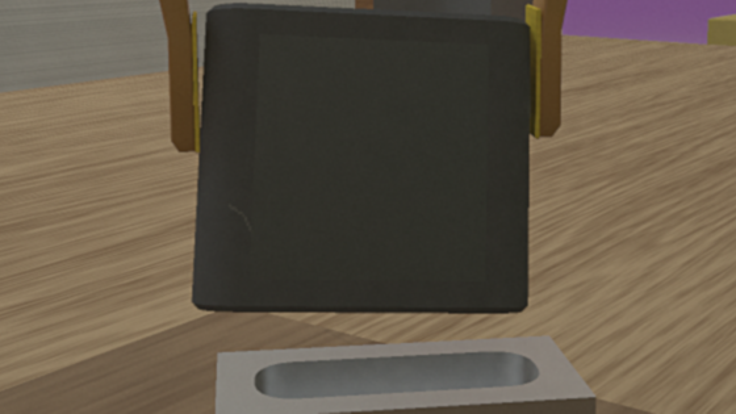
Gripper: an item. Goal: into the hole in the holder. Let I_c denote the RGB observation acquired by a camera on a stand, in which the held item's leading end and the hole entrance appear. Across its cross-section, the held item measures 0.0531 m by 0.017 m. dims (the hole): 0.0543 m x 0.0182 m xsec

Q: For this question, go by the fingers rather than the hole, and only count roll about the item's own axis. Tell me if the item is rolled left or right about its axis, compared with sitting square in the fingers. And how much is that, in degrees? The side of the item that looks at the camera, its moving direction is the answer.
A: 0.0°
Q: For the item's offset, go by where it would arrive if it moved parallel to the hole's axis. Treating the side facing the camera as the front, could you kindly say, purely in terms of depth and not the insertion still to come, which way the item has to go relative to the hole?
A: Toward the back
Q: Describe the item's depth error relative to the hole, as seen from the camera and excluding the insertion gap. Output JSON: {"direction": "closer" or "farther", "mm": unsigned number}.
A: {"direction": "closer", "mm": 35.5}
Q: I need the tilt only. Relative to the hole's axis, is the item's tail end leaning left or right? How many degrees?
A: right, 1.2°
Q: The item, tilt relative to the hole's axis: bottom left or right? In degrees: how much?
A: left, 1.2°
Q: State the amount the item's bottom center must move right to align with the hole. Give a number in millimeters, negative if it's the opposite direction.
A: 6.3
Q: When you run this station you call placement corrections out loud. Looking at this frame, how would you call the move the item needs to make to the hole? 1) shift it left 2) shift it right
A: 2
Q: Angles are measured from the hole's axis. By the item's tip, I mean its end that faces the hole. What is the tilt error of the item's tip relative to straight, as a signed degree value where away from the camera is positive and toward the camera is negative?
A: -14.0°
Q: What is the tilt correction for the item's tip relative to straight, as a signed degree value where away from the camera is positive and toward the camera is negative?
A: +14.0°
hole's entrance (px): [398, 373]
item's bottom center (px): [361, 309]
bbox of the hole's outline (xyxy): [254, 351, 537, 398]
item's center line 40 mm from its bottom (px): [369, 59]
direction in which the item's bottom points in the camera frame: [-0.02, 0.99, -0.15]
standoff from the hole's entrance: 24.6 mm
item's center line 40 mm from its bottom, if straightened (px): [362, 58]
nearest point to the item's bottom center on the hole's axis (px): [399, 247]
